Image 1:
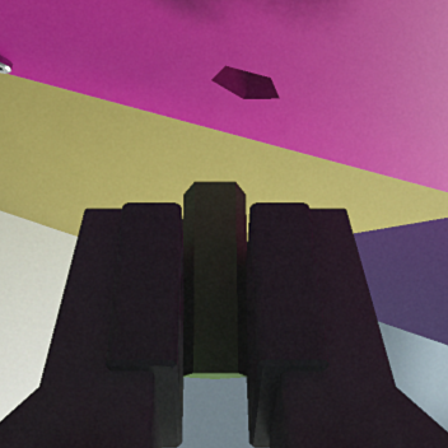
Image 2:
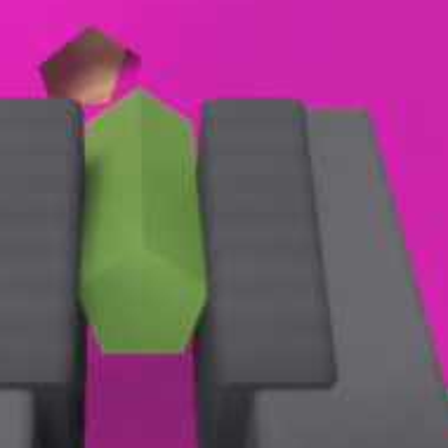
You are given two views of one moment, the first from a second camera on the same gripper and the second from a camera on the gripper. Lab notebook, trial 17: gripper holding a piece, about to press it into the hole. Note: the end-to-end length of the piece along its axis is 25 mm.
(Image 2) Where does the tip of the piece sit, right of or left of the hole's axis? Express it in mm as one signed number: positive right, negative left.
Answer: 0
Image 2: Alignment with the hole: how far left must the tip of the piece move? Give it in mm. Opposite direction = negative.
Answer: 0
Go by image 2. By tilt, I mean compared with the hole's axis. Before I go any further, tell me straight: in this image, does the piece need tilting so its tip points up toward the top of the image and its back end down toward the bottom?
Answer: No
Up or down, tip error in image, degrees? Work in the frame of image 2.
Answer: Up 5°
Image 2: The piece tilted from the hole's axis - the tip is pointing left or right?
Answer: right
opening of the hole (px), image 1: (246, 84)
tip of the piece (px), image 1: (214, 190)
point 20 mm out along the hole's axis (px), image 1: (207, 219)
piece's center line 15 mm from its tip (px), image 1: (215, 300)
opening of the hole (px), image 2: (90, 78)
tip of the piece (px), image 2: (139, 137)
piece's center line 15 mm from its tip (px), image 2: (141, 230)
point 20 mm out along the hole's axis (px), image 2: (152, 156)
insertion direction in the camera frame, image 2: [-0.27, -0.37, 0.89]
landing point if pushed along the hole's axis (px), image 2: (91, 78)
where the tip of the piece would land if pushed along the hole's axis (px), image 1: (245, 84)
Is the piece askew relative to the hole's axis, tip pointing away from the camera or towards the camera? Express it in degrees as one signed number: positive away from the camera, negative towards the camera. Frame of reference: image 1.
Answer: 6
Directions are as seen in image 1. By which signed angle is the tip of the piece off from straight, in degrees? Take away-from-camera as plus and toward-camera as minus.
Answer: +6°
